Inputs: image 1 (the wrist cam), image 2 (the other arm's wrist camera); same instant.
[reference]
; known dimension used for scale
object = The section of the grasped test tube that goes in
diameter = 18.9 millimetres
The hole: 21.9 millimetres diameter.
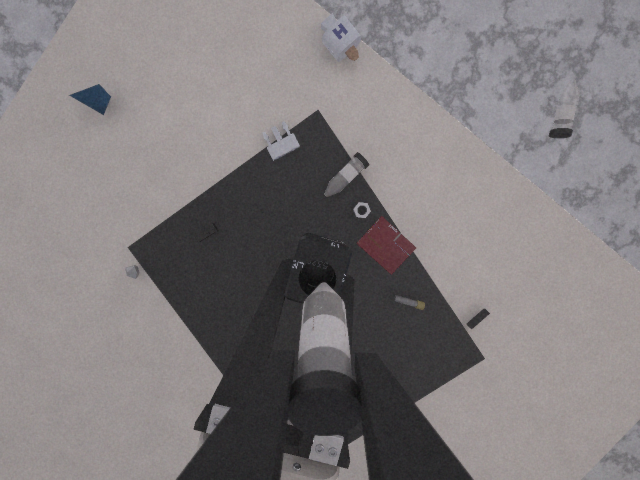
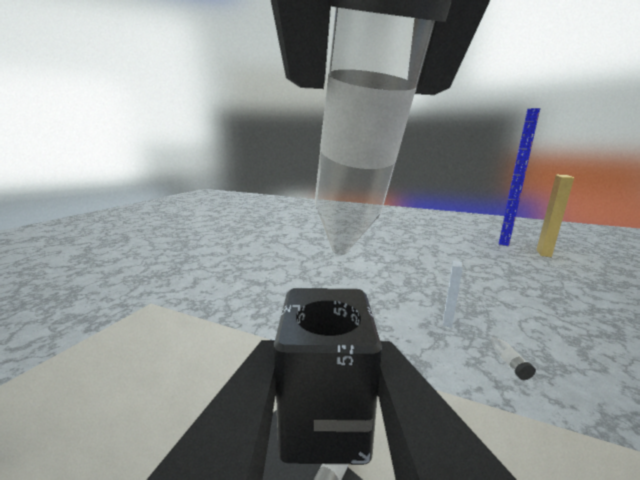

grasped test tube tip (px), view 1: (323, 286)
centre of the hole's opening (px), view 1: (317, 278)
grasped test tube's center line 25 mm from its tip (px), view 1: (324, 320)
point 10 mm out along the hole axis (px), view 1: (317, 282)
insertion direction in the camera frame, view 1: [0.00, -0.06, 1.00]
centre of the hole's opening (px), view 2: (328, 316)
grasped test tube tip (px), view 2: (339, 250)
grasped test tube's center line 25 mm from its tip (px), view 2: (353, 179)
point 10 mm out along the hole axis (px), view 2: (328, 289)
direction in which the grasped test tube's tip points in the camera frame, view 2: [-0.10, 0.77, 0.62]
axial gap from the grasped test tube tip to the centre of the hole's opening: 22.9 mm
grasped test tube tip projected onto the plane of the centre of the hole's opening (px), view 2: (337, 313)
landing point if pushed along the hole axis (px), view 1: (323, 277)
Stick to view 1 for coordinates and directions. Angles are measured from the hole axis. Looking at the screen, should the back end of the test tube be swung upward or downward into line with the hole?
upward
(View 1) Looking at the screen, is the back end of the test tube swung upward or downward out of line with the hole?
downward
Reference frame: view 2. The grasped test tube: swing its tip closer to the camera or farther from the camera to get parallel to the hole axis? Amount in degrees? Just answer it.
21.3° closer
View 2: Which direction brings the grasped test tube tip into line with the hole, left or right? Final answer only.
left
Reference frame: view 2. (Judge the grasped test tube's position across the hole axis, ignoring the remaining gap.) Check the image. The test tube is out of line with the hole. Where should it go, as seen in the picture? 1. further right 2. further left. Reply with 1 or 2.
2
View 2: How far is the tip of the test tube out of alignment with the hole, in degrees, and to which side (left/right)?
6.5 degrees, left
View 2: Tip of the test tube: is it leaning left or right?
Left.
